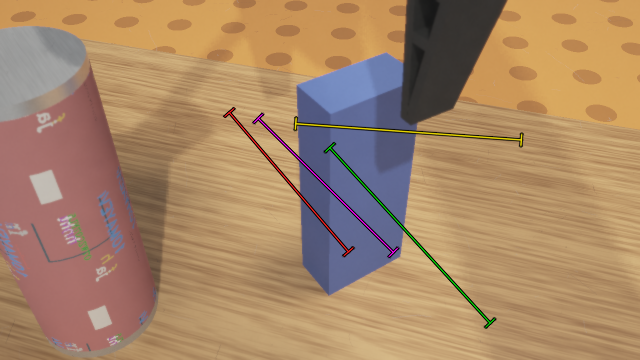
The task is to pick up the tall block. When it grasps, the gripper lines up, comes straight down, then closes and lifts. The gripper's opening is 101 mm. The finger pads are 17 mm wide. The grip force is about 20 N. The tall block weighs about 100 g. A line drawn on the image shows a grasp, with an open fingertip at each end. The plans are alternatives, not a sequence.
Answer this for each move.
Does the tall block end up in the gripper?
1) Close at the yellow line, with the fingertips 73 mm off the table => No
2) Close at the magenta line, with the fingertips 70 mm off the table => Yes
